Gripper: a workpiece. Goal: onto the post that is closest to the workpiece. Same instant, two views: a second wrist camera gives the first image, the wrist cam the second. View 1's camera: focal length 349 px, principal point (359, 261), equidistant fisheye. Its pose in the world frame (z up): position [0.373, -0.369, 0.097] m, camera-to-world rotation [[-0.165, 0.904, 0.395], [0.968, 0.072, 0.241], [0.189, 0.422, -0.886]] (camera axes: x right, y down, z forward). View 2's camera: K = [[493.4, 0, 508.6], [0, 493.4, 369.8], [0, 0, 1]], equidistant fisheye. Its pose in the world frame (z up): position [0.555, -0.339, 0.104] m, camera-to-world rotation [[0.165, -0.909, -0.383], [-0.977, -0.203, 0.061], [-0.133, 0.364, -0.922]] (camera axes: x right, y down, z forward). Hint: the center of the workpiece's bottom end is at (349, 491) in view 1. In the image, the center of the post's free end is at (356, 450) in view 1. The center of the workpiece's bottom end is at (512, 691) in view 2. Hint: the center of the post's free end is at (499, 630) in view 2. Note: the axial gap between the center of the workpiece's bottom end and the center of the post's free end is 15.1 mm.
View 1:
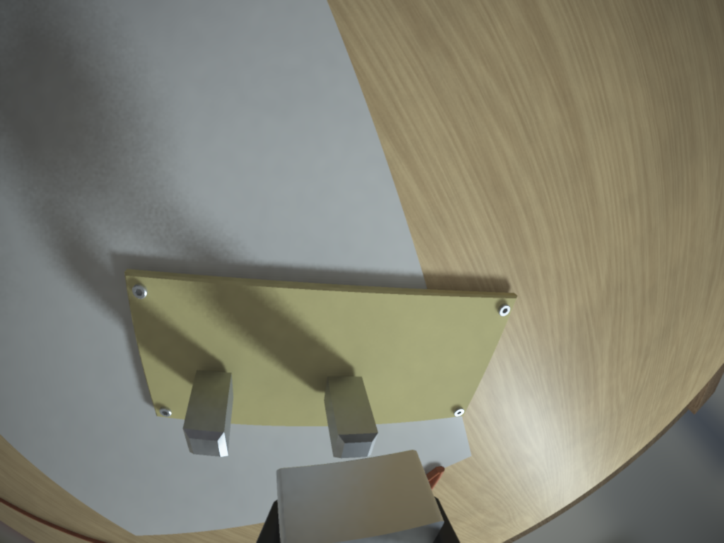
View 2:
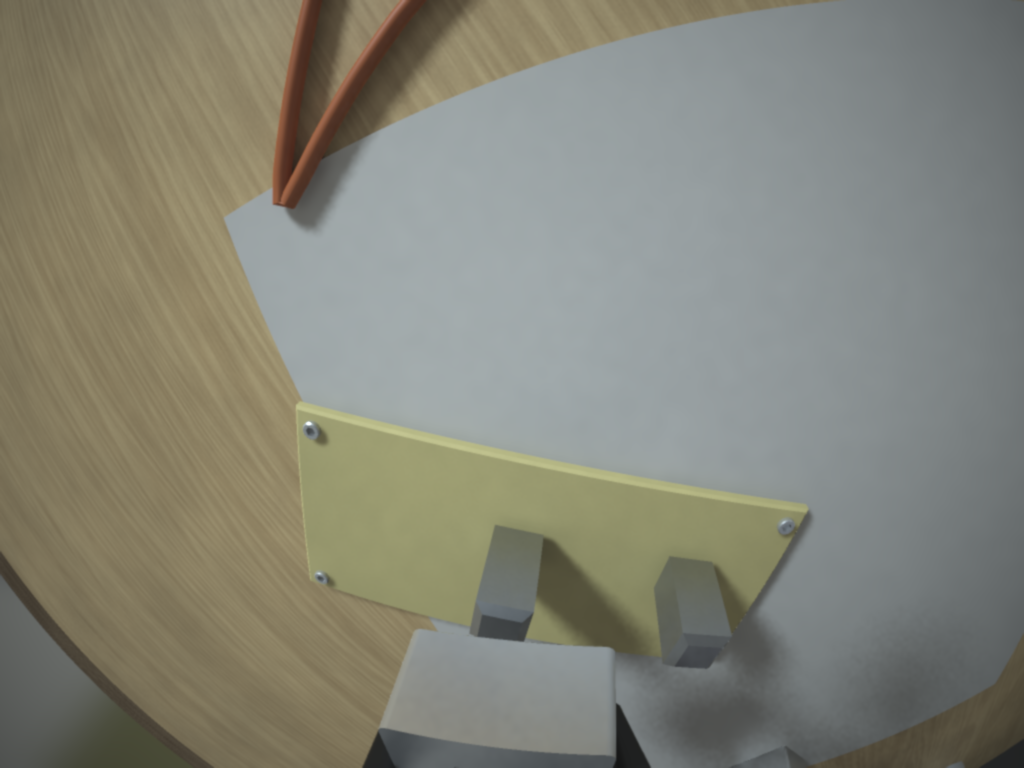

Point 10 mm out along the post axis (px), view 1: (362, 476)
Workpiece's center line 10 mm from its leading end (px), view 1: (355, 521)
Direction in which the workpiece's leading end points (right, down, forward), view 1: [-0.19, -0.42, 0.89]
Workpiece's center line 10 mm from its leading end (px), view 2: (505, 732)
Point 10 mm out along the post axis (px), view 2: (491, 666)
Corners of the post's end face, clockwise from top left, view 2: (482, 614), (522, 622), (515, 645), (477, 637)
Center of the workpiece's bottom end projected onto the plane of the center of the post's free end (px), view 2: (521, 635)
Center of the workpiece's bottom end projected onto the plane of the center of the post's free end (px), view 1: (340, 450)
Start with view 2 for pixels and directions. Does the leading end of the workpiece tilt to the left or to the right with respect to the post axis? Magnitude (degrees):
0.0°
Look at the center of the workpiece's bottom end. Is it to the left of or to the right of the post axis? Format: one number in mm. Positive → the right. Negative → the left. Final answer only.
5
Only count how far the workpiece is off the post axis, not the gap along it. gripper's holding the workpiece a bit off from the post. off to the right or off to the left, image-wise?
to the right
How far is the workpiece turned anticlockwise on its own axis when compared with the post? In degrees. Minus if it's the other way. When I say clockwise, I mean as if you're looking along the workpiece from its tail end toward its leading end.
9.6
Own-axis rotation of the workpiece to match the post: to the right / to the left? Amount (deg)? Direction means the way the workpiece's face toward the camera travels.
9.6° right
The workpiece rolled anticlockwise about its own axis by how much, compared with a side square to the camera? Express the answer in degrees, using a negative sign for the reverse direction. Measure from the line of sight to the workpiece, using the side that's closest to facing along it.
4.2
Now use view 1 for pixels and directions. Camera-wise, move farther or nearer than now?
Farther
